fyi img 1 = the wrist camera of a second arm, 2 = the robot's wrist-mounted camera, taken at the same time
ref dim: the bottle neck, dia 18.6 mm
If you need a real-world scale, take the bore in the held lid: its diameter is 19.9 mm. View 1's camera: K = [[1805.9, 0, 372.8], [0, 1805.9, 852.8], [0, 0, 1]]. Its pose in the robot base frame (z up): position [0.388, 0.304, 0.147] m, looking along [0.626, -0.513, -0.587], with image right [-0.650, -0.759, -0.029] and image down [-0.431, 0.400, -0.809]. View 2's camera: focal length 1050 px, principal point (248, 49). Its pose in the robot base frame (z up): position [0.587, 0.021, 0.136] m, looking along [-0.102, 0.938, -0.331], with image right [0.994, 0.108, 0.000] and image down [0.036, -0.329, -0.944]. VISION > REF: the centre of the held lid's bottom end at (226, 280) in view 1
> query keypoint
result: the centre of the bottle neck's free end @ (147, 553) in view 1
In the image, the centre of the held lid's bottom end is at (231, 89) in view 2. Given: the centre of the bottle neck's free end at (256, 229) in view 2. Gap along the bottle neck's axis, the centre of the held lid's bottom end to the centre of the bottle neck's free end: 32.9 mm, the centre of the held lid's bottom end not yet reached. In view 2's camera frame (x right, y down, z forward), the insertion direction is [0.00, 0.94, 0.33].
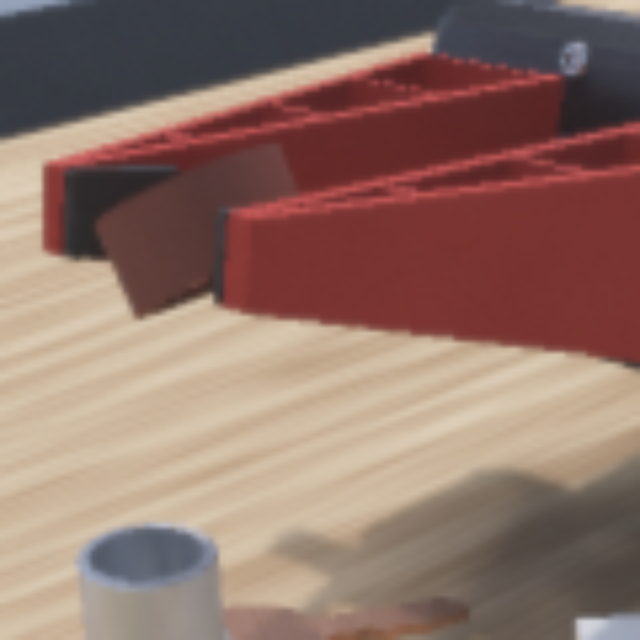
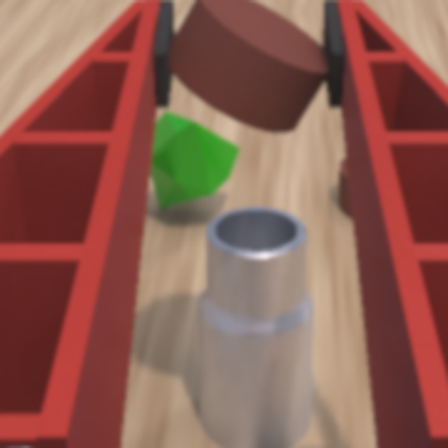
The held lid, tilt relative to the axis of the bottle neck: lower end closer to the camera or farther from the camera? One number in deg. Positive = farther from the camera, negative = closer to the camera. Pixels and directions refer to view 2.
0

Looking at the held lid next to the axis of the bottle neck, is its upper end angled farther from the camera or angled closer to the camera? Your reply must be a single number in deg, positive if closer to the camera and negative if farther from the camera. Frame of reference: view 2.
0

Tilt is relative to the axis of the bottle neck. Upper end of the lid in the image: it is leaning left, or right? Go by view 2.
right

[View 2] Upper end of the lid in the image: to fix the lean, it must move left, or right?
left

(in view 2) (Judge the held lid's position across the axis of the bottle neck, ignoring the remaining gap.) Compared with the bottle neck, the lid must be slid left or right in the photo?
Right

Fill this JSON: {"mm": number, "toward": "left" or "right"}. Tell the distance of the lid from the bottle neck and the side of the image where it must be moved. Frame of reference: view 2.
{"mm": 4, "toward": "right"}

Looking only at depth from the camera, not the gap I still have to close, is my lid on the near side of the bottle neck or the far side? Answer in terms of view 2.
It's on the near side.

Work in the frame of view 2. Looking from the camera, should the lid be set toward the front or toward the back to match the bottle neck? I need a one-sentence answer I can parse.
It should be set toward the back.

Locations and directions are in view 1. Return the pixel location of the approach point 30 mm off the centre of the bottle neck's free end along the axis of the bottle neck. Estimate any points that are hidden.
(121, 327)

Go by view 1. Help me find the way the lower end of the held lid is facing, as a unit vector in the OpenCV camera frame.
[0.38, 0.89, 0.24]

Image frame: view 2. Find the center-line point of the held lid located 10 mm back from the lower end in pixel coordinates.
(261, 37)

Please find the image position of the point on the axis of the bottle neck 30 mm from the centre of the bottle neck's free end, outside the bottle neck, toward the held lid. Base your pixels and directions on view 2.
(256, 76)

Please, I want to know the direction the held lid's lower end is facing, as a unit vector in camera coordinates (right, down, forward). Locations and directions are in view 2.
[-0.49, 0.83, 0.29]

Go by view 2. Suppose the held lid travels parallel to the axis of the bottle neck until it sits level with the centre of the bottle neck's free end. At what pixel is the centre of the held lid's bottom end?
(232, 268)

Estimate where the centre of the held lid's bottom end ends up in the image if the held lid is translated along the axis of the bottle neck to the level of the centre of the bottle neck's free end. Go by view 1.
(245, 527)

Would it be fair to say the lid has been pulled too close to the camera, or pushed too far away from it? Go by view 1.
pushed

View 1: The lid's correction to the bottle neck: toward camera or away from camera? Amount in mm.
Toward camera, 5 mm.
